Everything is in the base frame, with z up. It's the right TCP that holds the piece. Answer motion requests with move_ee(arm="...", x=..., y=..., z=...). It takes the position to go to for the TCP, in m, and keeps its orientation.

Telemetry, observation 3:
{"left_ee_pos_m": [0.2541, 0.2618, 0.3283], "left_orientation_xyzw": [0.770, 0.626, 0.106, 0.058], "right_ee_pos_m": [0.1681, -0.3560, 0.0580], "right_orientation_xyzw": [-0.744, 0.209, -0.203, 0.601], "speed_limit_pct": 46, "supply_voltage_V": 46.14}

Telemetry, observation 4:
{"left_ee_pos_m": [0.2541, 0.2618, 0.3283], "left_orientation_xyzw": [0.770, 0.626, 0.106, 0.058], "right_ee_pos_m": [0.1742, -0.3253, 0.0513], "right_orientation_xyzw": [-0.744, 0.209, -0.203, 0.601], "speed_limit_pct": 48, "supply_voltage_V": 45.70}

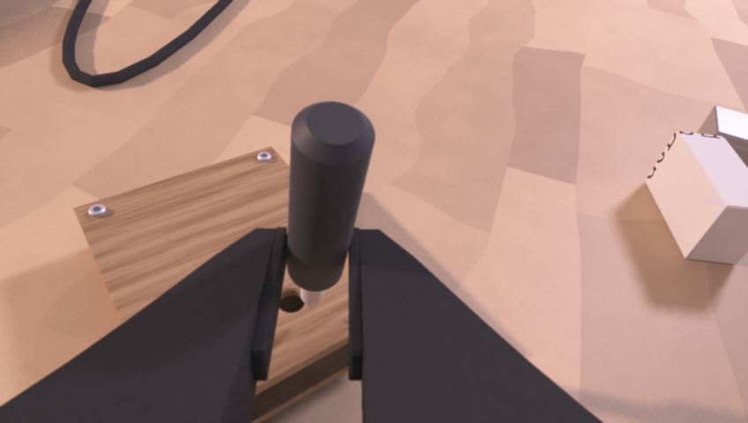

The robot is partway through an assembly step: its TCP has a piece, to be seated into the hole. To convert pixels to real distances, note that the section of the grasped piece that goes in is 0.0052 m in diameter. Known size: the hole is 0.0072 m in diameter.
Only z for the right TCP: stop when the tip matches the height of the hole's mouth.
move_ee(arm="right", x=0.1742, y=-0.3253, z=0.0472)
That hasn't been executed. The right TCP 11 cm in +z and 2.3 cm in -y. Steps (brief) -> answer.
Now at [0.1742, -0.3253, 0.0513]
Move by [0.0000, -0.0230, 0.1100]
x: 0.1742 + 0.0000 = 0.1742
y: -0.3253 - 0.0230 = -0.3483
z: 0.0513 + 0.1100 = 0.1613
So: move_ee(arm="right", x=0.1742, y=-0.3483, z=0.1613)
